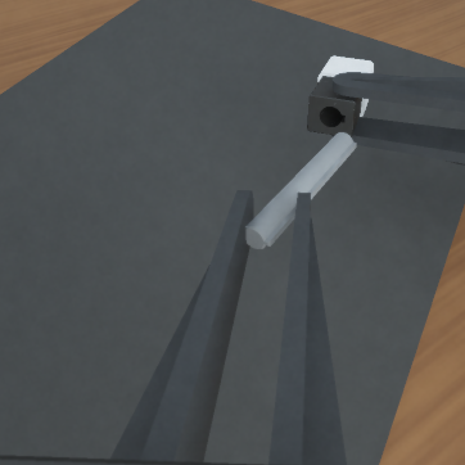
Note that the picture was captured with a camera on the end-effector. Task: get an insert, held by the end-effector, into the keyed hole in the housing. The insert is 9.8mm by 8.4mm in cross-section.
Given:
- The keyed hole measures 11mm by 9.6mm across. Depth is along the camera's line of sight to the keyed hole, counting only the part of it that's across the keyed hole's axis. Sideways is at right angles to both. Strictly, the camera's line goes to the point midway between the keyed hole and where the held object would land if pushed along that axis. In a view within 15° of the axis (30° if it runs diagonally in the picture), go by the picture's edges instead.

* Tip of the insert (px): (344, 141)
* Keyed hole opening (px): (330, 116)
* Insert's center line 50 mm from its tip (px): (280, 209)
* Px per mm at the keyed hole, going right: 2.4
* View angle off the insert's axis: 37°
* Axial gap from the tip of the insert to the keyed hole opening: 1.1 cm
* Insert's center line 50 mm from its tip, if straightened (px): (316, 212)
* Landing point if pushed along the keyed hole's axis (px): (348, 129)
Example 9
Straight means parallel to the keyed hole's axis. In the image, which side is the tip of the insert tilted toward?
Right
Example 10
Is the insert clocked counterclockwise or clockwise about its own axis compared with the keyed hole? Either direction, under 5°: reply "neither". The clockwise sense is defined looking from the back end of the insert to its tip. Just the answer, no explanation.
neither
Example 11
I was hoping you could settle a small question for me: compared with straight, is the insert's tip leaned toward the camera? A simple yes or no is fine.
Yes
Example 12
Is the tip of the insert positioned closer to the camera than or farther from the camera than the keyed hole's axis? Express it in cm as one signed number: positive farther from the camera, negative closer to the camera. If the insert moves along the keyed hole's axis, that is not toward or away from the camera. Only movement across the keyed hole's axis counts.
0.2
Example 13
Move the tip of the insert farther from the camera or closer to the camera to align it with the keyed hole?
Closer
